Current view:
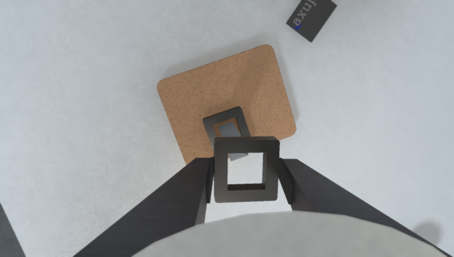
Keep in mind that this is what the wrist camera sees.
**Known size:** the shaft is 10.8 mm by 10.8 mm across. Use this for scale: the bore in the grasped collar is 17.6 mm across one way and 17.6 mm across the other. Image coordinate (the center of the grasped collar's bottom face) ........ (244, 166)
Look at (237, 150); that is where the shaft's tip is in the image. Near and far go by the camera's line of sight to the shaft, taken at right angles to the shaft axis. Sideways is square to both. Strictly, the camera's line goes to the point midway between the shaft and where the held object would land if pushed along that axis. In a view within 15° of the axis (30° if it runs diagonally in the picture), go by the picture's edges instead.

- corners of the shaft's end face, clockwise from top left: (229, 147), (241, 143), (244, 154), (233, 158)
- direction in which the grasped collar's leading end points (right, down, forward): [-0.10, -0.21, 0.97]
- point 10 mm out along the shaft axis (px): (239, 155)
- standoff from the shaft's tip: 28.6 mm
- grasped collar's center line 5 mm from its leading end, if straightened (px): (246, 169)
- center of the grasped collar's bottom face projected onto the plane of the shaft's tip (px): (236, 150)
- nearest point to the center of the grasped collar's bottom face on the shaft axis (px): (245, 167)

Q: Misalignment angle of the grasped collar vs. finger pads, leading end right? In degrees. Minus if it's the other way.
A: -7

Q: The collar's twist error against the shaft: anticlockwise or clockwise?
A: The twist error is clockwise.

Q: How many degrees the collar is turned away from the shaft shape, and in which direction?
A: 19° clockwise
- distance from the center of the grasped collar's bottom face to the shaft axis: 0.6 mm
